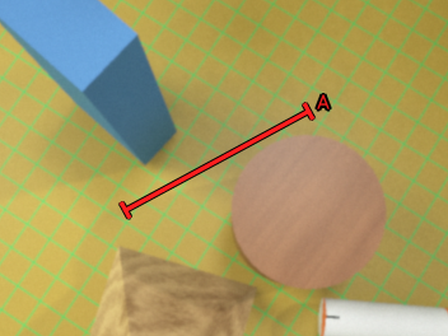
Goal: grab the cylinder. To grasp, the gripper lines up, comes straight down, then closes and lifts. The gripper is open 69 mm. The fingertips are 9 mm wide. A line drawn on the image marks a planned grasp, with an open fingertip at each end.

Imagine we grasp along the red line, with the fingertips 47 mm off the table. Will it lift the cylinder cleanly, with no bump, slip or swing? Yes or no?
No
